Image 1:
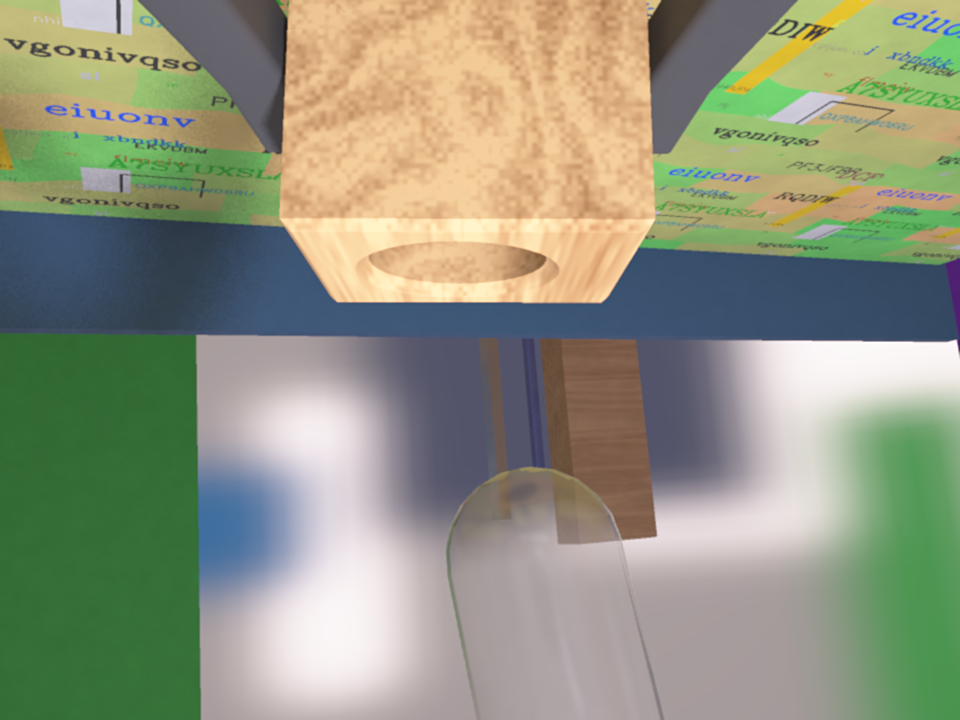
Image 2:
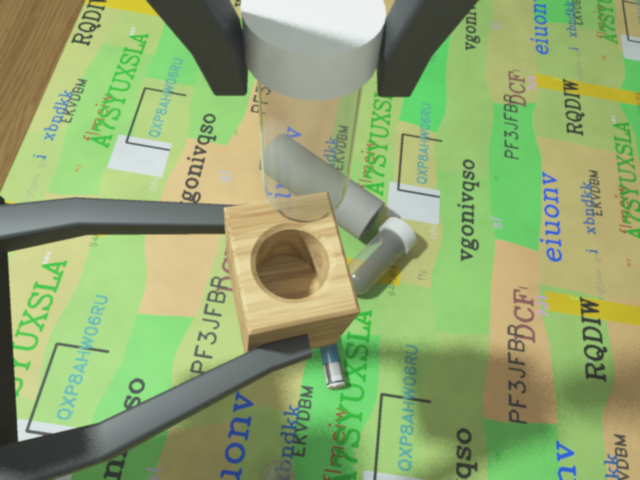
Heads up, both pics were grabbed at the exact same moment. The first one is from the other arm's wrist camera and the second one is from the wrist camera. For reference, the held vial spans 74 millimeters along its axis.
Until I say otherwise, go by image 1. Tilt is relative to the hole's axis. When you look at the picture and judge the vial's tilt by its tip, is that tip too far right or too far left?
The tip is too far left.

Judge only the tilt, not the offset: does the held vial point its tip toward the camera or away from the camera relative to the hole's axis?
away

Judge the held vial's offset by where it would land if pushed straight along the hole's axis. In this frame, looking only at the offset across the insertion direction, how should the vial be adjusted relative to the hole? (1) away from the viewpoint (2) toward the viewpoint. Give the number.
2

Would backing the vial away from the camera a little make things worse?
Yes

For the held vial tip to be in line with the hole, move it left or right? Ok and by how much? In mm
left, 8.8 mm

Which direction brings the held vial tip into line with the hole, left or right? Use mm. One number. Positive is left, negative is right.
8.8
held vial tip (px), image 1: [514, 470]
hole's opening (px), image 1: [457, 272]
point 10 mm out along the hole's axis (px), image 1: [457, 335]
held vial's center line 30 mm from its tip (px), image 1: [559, 673]
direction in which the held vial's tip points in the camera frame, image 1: [-0.21, -0.95, 0.21]
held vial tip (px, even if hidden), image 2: [304, 204]
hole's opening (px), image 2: [293, 261]
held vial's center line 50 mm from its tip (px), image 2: [309, 88]
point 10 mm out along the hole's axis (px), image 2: [295, 252]
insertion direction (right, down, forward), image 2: [-0.14, 0.37, 0.92]
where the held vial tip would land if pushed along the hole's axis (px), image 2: [295, 238]
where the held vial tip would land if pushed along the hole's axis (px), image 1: [513, 277]
